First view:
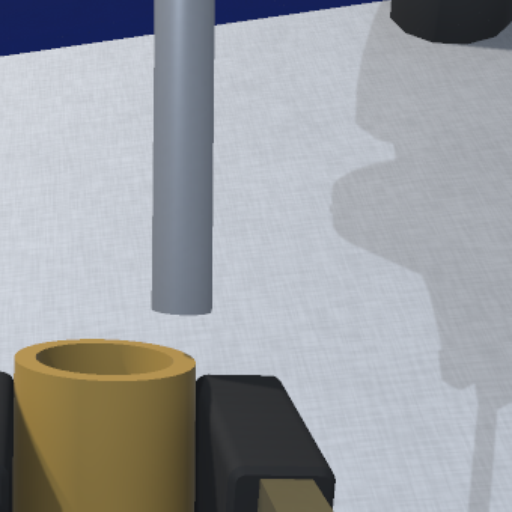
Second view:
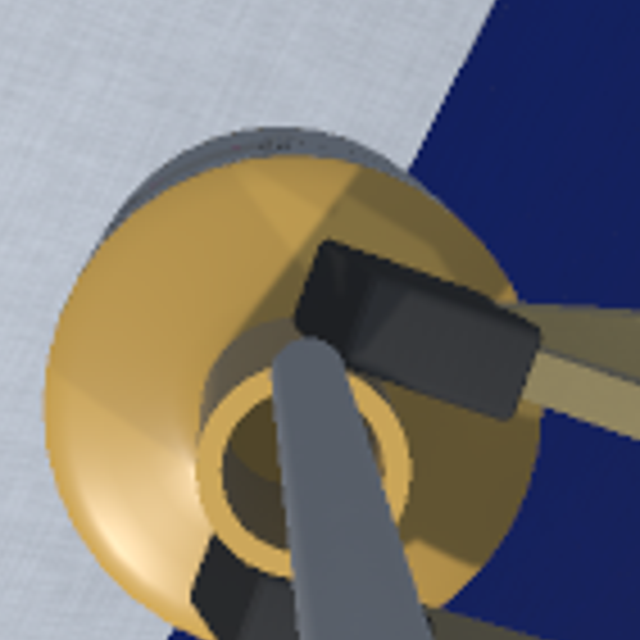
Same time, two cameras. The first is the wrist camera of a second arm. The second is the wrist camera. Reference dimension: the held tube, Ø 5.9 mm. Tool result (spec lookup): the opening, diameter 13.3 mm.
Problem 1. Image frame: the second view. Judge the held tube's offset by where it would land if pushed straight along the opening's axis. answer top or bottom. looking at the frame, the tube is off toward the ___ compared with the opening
top
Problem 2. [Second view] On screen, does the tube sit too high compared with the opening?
Yes
